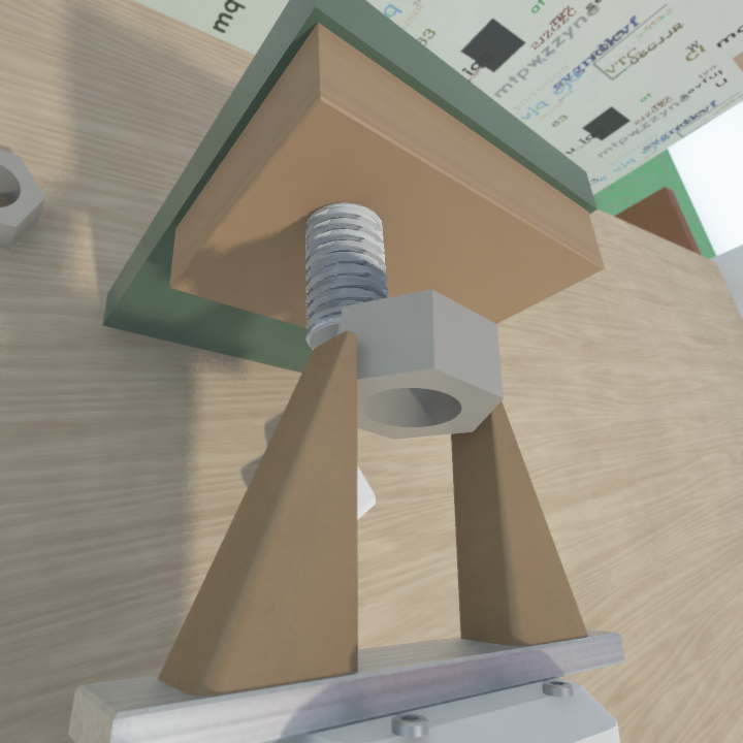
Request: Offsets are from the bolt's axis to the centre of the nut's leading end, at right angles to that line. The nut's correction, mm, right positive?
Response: -13.8 mm

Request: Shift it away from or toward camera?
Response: Away

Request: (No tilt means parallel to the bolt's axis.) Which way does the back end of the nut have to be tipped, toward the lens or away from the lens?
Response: Away from the lens

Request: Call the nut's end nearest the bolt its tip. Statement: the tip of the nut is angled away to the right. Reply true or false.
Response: true

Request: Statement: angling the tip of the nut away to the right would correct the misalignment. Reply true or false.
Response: false
